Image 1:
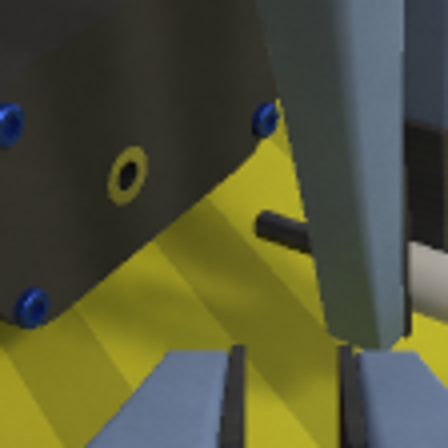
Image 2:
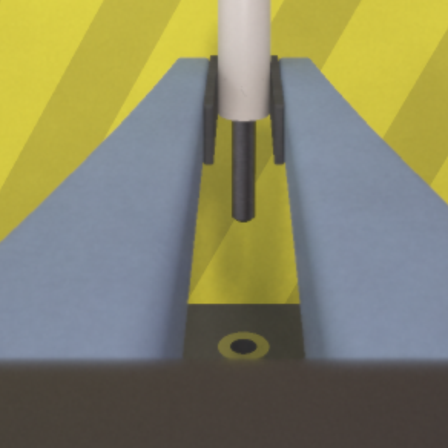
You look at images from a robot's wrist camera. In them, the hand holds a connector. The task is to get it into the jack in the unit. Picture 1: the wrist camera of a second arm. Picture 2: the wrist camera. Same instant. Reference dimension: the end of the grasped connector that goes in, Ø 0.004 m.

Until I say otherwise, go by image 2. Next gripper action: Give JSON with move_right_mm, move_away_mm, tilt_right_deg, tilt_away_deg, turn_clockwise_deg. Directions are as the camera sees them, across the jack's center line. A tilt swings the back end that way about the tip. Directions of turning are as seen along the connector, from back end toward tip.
{"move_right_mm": 0.0, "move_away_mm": -0.2, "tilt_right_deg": 0, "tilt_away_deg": 0, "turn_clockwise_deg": 0}
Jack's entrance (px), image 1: (127, 175)
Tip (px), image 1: (259, 222)
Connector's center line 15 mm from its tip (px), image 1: (354, 256)
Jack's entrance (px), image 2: (243, 346)
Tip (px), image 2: (243, 218)
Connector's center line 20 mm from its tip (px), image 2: (243, 100)
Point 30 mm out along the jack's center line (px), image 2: (243, 174)
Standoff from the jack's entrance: 22.3 mm
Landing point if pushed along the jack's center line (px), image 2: (243, 346)
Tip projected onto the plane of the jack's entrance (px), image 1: (127, 176)
